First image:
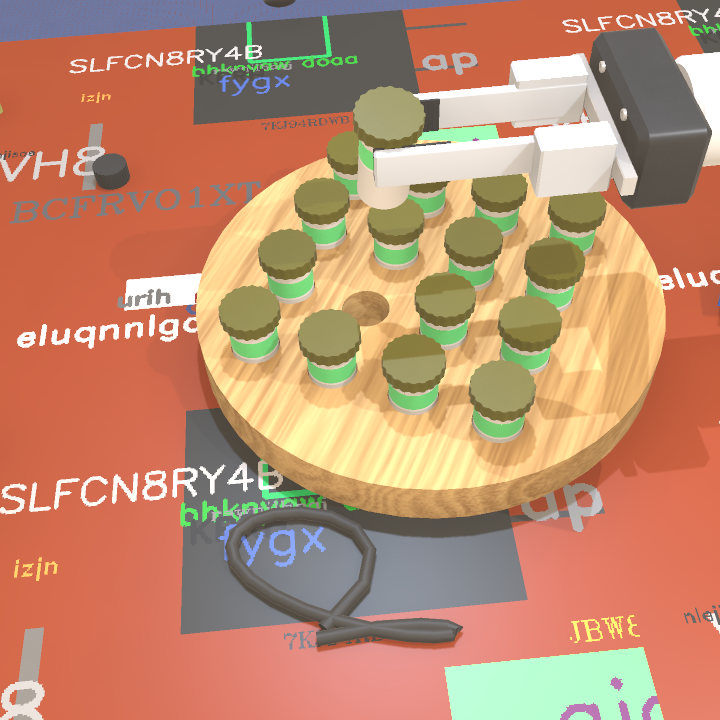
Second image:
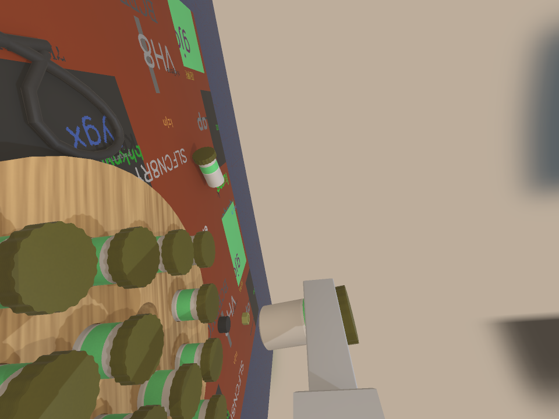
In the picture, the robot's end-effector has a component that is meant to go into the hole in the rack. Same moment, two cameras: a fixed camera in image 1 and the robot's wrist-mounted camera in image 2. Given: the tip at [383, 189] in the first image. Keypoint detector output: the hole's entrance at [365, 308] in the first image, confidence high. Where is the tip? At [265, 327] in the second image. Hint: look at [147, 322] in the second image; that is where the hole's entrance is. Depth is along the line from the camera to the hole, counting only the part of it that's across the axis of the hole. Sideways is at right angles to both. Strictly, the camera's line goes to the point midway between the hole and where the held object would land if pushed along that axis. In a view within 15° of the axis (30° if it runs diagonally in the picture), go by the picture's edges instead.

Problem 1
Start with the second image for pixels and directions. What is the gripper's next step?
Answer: Swing the component's back end 5 degrees down in the image and 9 degrees away from the camera, pivoting on its tip. Move the component 8.1 mm up in the image and 6.6 mm away from the camera. Then slide it straight in.
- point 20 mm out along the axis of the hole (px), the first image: [364, 282]
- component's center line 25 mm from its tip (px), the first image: [385, 154]
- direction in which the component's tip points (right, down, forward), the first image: [-0.03, 0.49, 0.87]
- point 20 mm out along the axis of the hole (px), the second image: [175, 320]
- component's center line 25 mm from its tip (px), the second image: [306, 320]
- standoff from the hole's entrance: 80.9 mm
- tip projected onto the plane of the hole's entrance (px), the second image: [138, 336]
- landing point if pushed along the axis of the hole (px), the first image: [385, 305]
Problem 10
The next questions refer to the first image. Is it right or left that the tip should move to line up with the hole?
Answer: left
